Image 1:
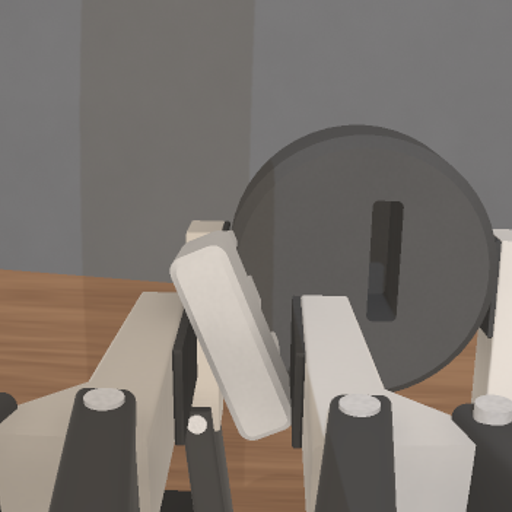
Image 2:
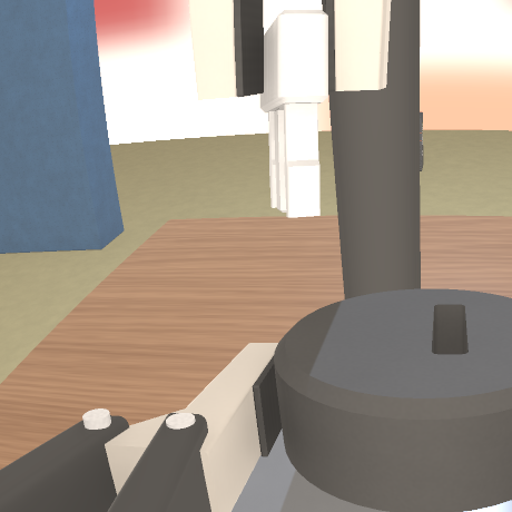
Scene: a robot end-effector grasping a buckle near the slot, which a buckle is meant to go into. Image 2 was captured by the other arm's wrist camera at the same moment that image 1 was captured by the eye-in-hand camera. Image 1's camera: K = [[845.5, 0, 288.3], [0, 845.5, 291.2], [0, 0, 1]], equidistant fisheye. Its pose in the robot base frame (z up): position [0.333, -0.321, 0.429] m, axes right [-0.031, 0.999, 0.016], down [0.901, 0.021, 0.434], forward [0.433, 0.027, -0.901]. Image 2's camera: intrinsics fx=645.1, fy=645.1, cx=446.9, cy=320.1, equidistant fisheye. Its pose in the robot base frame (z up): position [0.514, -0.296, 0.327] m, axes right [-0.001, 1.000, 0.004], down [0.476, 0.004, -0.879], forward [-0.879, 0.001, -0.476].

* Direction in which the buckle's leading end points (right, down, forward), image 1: [-0.02, -0.22, 0.97]
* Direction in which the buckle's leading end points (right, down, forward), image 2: [0.00, 0.96, 0.27]
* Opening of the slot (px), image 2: [449, 326]
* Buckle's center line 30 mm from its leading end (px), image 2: [290, 52]
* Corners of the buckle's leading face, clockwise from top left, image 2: [270, 207], [297, 205], [320, 215], [288, 217]

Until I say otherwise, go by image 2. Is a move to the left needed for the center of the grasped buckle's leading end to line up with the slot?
No

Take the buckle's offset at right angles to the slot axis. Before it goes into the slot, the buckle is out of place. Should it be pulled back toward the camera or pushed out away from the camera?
Pulled back

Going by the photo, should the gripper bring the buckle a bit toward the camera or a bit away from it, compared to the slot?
A bit toward the camera, 3.7 mm.
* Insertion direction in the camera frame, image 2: [0.00, 0.94, 0.35]

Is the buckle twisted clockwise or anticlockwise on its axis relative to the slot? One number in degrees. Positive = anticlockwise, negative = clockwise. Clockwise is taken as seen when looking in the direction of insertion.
23.0

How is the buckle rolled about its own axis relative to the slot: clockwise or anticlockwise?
Anticlockwise
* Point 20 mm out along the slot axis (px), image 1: [397, 291]

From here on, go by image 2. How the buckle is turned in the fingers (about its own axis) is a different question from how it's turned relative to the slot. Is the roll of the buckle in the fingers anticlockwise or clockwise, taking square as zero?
Anticlockwise
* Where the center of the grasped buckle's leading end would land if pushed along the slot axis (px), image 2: [302, 326]
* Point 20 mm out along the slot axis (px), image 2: [449, 226]
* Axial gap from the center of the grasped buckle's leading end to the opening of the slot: 23.3 mm
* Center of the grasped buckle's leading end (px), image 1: [241, 292]
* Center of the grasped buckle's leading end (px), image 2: [293, 210]

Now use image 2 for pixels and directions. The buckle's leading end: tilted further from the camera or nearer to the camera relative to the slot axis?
Nearer

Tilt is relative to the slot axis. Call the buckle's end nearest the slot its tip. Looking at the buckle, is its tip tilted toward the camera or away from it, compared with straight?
toward
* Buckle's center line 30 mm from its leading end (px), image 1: [234, 337]
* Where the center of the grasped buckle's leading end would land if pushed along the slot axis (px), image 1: [245, 258]
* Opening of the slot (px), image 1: [384, 262]

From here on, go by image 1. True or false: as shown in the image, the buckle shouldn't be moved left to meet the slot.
True

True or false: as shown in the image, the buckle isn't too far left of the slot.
False

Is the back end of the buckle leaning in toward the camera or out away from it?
toward

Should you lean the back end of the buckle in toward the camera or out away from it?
away
